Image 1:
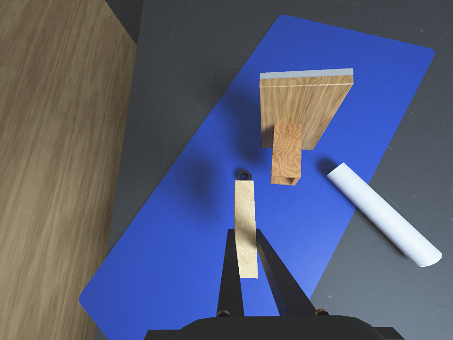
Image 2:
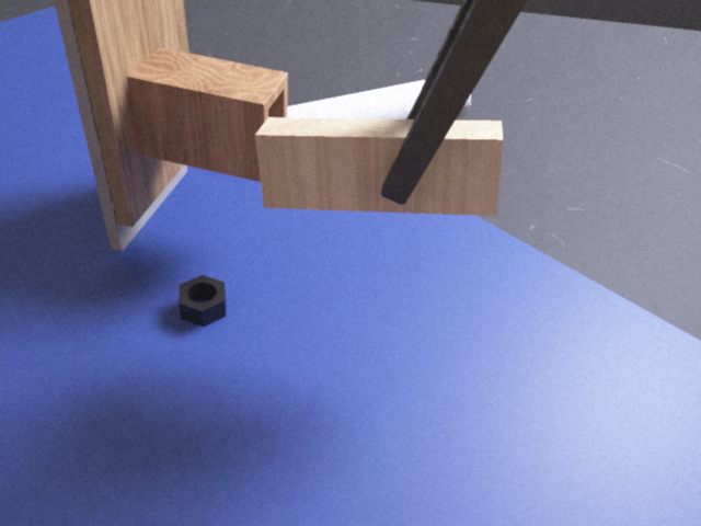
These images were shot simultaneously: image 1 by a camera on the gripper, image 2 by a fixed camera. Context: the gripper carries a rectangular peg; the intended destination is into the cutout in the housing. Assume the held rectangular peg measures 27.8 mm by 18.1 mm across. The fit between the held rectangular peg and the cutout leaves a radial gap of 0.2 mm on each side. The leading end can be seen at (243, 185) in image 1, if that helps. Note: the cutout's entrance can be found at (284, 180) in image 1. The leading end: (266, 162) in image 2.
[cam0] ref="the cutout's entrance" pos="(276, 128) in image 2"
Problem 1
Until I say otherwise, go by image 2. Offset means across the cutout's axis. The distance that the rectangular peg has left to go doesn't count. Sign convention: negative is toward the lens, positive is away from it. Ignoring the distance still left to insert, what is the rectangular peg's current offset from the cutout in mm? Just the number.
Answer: -42
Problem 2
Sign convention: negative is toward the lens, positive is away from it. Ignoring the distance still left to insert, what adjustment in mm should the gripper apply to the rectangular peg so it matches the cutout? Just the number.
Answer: 42
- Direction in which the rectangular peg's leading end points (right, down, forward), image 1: [0.02, -0.91, 0.42]
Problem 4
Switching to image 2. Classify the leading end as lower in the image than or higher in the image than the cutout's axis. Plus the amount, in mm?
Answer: Lower, 14 mm
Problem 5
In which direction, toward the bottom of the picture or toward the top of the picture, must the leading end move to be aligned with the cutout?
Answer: Up
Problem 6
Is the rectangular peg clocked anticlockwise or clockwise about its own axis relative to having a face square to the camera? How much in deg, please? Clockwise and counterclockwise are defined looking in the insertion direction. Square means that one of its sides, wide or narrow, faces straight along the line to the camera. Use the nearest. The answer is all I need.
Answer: Anticlockwise, 23°
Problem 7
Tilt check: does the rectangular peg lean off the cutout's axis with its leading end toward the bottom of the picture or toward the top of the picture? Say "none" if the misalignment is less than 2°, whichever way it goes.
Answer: Down
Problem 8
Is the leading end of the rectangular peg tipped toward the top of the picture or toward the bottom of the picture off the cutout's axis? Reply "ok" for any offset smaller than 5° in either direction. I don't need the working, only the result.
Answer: Down
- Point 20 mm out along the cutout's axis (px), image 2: (322, 138)
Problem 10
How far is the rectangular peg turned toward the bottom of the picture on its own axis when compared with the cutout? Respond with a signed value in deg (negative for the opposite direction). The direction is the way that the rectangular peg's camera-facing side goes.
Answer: -11
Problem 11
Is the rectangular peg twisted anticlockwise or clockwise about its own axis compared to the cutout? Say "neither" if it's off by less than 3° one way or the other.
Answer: Clockwise
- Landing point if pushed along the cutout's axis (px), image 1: (244, 174)
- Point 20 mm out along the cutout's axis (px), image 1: (283, 199)
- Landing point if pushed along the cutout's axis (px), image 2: (236, 156)
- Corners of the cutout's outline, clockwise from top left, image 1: (275, 176), (295, 178), (291, 184), (274, 183)
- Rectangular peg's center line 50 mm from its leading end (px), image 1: (244, 235)
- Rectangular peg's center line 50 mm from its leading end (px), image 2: (403, 166)
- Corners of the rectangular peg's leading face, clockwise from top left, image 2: (268, 117), (275, 187), (263, 208), (255, 134)
